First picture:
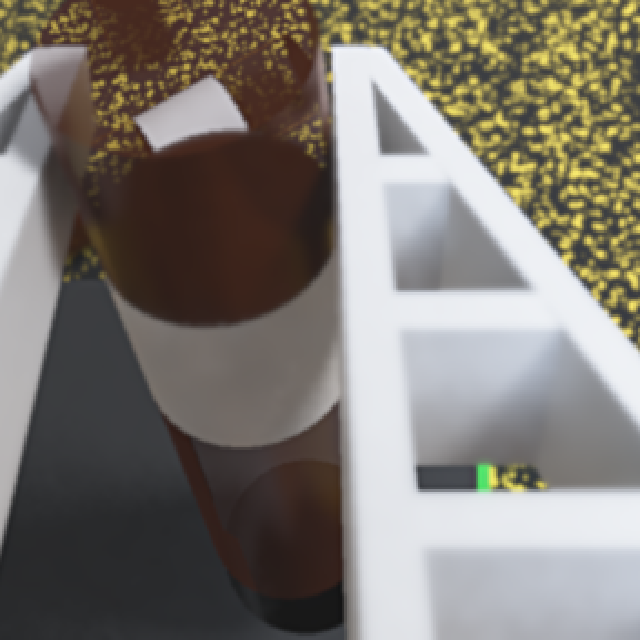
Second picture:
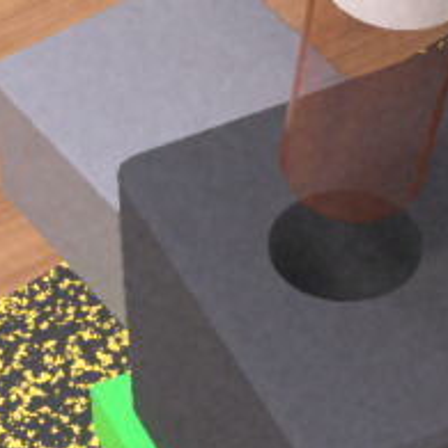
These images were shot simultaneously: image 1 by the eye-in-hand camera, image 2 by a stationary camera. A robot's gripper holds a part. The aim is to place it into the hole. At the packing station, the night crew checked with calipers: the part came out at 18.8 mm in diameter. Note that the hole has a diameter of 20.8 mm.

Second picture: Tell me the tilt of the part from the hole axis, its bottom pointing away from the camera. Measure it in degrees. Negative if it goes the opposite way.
9

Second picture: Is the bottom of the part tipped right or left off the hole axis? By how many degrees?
left, 6°

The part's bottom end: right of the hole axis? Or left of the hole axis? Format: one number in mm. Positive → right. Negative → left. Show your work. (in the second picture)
Bottom at [351, 166], hole at [345, 245]
Gap along the axis ≈ 14.6 mm
Pushed straight in, it lands at [346, 246]
Its miss has a component of 1.8 px right
Scale that way ≈ 7.5 px/mm
Offset = 1.8 / 7.5 = 0.2 mm
So: 0.2
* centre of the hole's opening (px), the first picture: [305, 543]
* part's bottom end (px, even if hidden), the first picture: [293, 516]
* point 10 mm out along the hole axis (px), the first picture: [297, 527]
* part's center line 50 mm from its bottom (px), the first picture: [230, 270]
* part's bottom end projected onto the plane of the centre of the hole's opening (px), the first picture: [305, 541]
